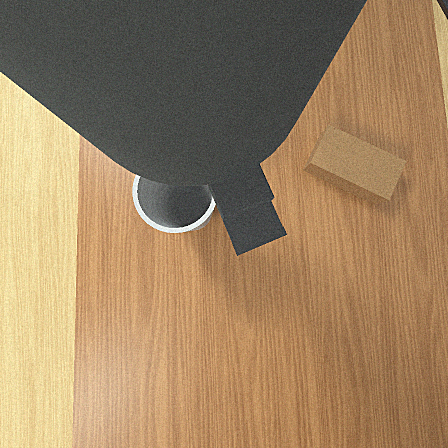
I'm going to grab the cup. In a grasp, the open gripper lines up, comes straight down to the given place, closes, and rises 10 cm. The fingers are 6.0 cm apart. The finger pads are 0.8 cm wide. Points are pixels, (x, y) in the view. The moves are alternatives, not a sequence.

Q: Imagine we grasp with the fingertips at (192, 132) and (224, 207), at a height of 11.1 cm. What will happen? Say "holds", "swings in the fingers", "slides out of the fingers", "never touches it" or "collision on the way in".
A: never touches it

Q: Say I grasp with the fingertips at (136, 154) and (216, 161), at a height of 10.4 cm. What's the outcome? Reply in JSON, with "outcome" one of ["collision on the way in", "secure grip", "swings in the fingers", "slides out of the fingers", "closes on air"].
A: {"outcome": "slides out of the fingers"}

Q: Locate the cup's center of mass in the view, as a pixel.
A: (186, 203)
